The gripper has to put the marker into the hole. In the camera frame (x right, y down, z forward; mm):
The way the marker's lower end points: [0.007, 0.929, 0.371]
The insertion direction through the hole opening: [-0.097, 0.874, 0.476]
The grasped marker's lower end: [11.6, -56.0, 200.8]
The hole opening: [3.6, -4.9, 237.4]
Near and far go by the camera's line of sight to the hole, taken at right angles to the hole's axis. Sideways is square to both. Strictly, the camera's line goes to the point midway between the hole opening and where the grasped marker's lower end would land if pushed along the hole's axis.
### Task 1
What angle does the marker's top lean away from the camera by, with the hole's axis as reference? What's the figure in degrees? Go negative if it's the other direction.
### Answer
6
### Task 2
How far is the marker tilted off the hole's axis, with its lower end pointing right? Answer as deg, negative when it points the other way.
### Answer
6
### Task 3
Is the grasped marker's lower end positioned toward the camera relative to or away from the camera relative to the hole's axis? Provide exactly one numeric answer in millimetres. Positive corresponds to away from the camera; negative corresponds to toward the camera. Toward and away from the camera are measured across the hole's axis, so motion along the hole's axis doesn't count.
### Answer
-8
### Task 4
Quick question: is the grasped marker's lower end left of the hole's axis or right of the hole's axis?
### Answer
Right
